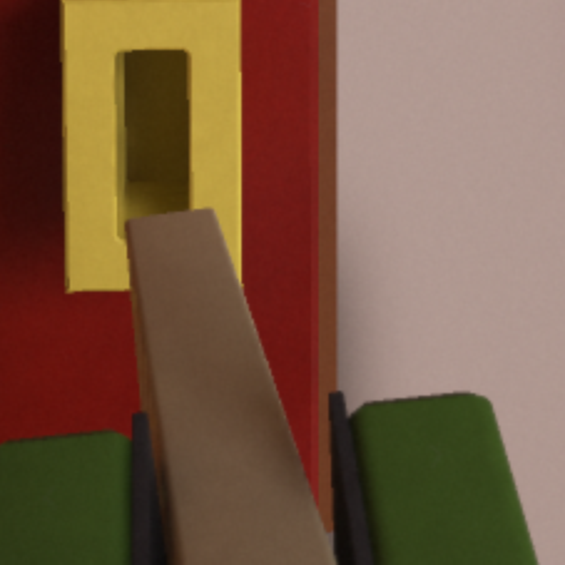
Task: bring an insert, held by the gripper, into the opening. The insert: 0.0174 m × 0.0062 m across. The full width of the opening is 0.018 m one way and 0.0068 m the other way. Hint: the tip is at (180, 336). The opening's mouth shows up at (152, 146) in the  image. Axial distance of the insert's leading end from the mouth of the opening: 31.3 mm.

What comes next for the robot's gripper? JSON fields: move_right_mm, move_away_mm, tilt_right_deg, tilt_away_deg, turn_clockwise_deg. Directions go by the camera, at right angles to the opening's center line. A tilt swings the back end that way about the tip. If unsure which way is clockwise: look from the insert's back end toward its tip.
{"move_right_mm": -3.1, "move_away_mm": -2.6, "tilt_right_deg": -6, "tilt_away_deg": 0, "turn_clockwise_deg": 4}

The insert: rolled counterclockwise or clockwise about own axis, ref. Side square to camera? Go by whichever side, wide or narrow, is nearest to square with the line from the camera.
clockwise
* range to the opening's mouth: 12.2 cm
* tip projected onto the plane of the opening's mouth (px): (184, 175)
